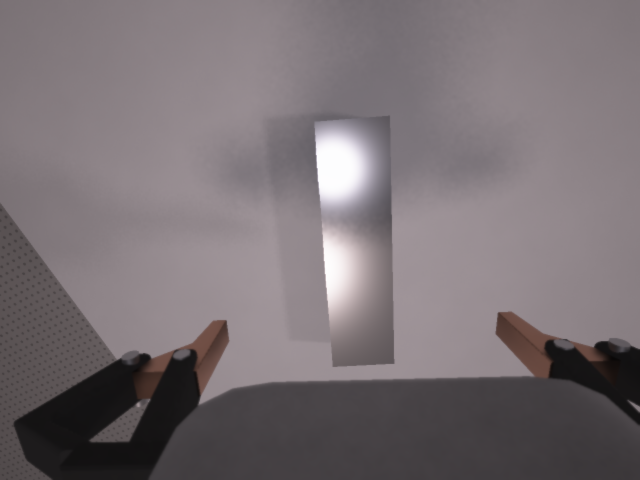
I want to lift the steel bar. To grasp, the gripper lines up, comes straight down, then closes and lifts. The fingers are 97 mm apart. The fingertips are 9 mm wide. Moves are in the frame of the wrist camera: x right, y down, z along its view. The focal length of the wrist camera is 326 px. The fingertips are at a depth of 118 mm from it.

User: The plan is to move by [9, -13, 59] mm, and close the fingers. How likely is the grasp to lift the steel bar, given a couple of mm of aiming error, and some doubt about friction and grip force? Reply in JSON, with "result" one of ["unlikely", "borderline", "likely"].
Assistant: {"result": "unlikely"}

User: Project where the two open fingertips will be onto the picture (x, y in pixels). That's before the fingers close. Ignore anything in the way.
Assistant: [274, 277] and [453, 271]

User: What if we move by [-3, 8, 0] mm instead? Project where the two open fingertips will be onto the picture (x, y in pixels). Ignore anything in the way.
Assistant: [218, 353] and [487, 346]
